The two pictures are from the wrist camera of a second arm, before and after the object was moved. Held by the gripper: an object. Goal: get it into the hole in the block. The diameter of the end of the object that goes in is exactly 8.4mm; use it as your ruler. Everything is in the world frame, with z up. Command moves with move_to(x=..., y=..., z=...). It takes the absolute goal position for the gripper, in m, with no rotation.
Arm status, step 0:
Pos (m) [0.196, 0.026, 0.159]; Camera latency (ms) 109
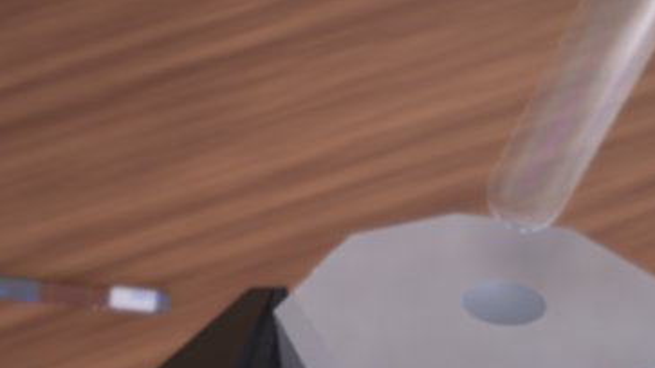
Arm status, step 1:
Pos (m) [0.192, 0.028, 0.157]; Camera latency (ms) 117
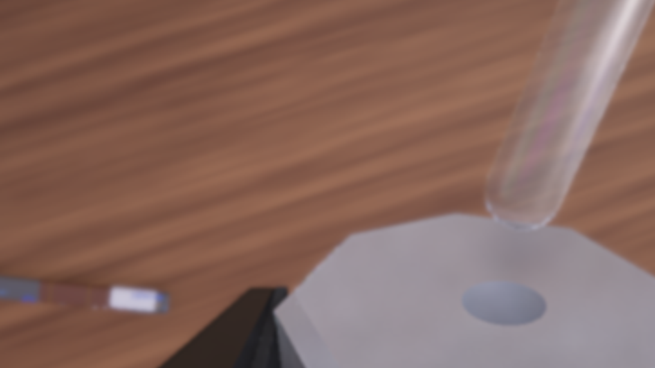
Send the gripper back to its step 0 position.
move_to(x=0.196, y=0.026, z=0.159)

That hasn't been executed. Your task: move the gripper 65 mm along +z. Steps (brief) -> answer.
Now at [0.192, 0.028, 0.157]
Move by [0.000, 0.000, 0.065]
x: 0.192 + 0.000 = 0.192
y: 0.028 + 0.000 = 0.028
z: 0.157 + 0.065 = 0.222
Answer: move_to(x=0.192, y=0.028, z=0.222)
